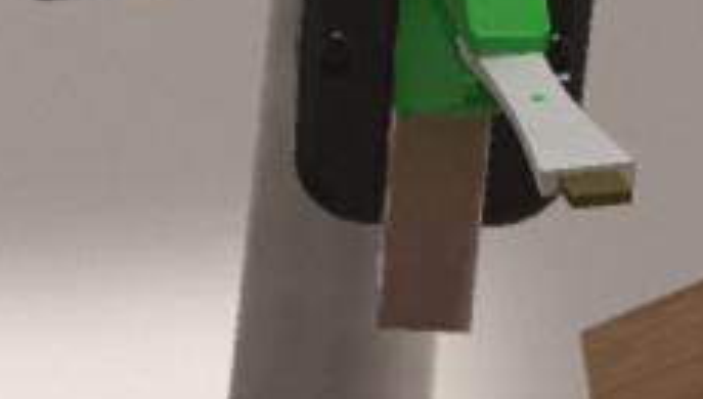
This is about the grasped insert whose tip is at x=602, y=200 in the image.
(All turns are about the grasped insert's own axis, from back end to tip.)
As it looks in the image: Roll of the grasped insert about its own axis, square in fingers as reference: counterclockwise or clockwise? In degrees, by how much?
8 deg counterclockwise

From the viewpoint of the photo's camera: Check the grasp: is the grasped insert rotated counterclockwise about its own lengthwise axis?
yes
